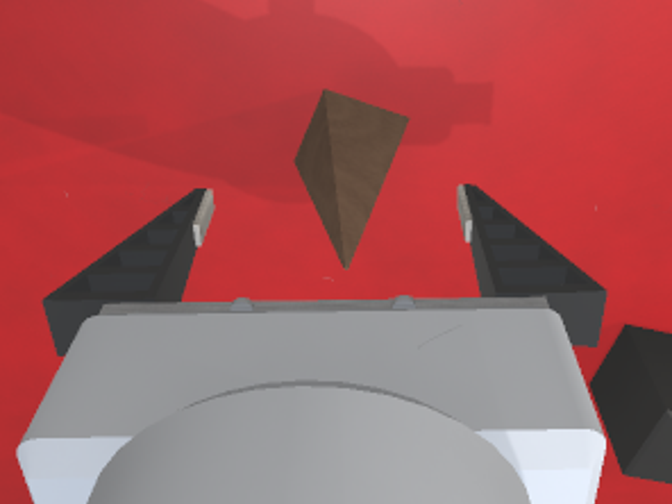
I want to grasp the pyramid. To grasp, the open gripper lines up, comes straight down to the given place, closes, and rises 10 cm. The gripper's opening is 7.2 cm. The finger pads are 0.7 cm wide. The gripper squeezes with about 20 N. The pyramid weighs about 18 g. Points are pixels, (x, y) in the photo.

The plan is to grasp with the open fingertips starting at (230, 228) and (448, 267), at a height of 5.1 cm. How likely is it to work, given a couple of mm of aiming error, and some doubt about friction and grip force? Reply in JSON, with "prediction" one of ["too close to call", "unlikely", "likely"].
{"prediction": "too close to call"}
